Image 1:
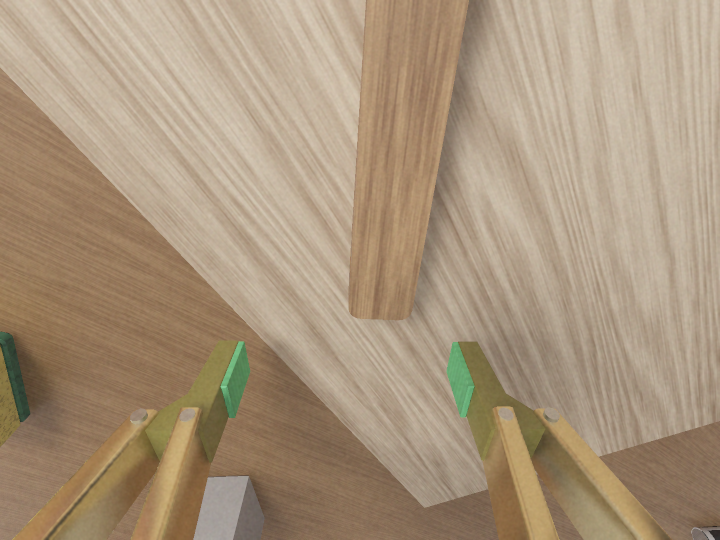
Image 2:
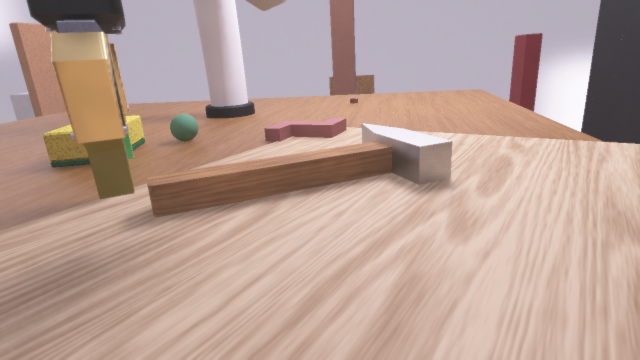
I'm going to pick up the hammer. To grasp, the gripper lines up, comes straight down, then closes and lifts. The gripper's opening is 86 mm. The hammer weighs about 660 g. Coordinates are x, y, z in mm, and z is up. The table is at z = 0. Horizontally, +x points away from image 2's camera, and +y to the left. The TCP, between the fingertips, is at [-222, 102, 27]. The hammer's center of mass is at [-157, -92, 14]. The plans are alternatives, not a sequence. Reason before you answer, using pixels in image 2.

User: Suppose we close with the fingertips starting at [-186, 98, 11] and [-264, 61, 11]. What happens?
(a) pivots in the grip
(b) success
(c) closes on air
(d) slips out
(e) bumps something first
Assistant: Open fingertips: [152, 179] and [159, 216]
Their height above the table: 11 mm
Way in: clear.
The fingers overlap it by 11 mm from their tips.
Width at the pads: 26 mm
Once gripped, the pads press on it head-on.
Weight: about 660 g
Center of mass: [390, 152], 184 mm horizontally from the middle of where it's gripped
That's more twist than the pads can resist.
Answer: a

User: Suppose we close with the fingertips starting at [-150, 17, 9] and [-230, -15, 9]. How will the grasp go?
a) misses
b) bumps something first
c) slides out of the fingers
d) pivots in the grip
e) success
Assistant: Open fingertips: [262, 164] and [293, 193]
Their height above the table: 9 mm
Way in: clear.
The fingers overlap it by 13 mm from their tips.
Width at the pads: 26 mm
Once gripped, the pads press on it head-on.
Weight: about 660 g
Center of mass: [390, 152], 99 mm horizontally from the middle of where it's gripped
That's more twist than the pads can resist.
Answer: d
